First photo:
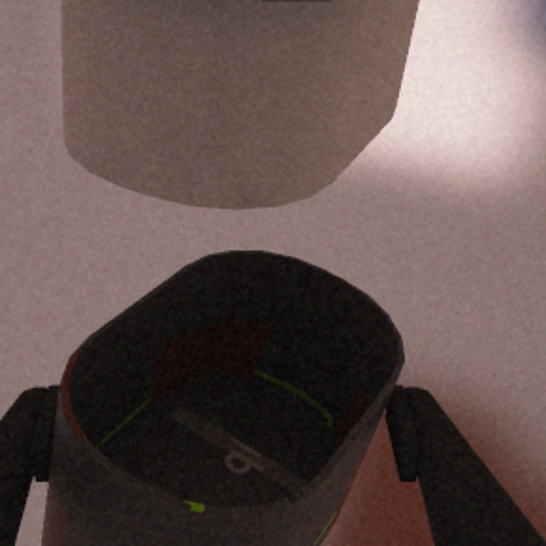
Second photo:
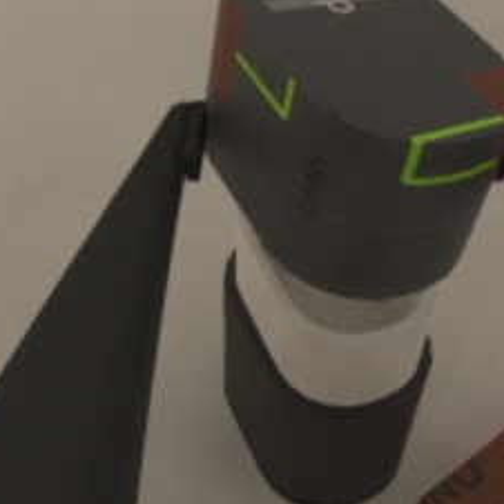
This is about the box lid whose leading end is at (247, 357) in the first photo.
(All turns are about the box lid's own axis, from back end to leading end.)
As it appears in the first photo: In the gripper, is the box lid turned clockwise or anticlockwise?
Clockwise
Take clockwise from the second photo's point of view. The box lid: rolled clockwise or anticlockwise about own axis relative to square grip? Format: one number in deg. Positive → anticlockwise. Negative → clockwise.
31
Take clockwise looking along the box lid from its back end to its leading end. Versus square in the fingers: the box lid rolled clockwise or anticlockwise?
Anticlockwise
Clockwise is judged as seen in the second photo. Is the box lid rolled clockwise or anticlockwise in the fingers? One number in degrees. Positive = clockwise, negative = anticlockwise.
-31
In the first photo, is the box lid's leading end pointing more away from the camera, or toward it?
Toward
